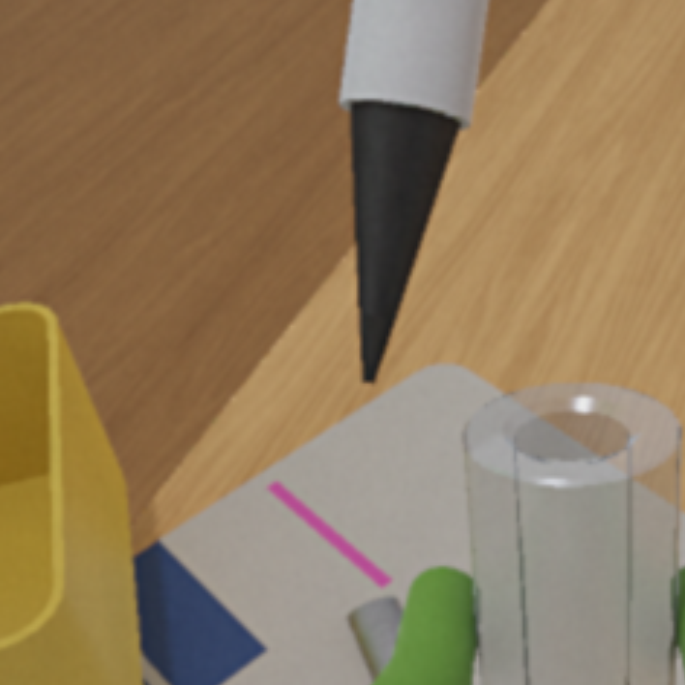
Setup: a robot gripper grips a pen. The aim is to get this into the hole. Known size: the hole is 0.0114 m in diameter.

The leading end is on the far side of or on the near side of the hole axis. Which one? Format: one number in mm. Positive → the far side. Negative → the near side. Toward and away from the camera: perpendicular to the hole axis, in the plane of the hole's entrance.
-11

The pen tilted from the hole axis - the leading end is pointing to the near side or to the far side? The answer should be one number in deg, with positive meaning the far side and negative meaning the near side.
-23

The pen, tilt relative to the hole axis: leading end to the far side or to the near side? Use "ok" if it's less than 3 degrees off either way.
near side

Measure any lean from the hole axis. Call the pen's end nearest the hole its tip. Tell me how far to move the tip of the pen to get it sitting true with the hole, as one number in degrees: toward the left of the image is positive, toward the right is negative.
-12°

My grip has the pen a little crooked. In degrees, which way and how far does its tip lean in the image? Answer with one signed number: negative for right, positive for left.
12°

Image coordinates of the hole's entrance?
(571,427)

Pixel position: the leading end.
(368,383)

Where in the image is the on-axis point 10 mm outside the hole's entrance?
(569,331)

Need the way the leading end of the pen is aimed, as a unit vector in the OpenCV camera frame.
[-0.14, 0.99, 0.05]

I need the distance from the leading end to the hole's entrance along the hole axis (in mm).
11 mm

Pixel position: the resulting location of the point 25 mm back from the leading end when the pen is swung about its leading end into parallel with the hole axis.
(334,75)

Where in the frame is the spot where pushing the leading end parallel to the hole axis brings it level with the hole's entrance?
(381,500)
